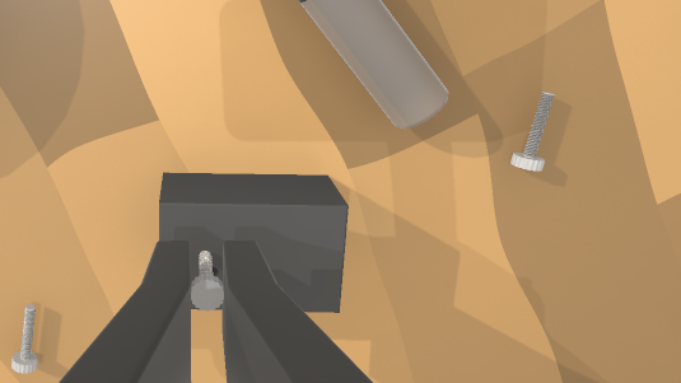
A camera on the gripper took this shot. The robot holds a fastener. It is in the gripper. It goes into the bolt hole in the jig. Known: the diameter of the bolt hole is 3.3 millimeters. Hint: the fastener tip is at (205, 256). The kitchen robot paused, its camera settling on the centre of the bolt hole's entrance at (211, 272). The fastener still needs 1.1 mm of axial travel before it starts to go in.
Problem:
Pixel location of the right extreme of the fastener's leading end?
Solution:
(211, 255)
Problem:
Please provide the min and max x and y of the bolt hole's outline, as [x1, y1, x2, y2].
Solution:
[204, 266, 218, 279]
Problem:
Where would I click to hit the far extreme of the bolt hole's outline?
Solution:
(212, 279)
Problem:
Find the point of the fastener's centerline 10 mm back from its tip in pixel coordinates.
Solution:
(206, 275)
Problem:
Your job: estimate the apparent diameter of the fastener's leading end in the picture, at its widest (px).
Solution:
13 px
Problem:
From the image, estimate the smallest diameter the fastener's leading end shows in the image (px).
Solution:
12 px
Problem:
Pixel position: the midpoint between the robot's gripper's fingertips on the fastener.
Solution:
(206, 288)
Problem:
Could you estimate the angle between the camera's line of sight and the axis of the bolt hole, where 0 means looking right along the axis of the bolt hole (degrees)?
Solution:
26 degrees
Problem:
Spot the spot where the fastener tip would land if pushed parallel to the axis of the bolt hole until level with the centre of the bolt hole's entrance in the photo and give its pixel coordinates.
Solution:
(205, 254)
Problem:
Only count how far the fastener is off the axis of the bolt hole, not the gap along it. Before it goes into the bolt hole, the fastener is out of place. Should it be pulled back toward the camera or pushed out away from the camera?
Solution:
Pushed out
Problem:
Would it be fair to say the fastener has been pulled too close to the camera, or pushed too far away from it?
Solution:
pulled
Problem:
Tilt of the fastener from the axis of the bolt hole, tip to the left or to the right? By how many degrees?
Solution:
0 degrees
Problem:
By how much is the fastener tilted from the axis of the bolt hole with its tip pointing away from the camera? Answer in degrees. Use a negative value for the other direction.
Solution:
0
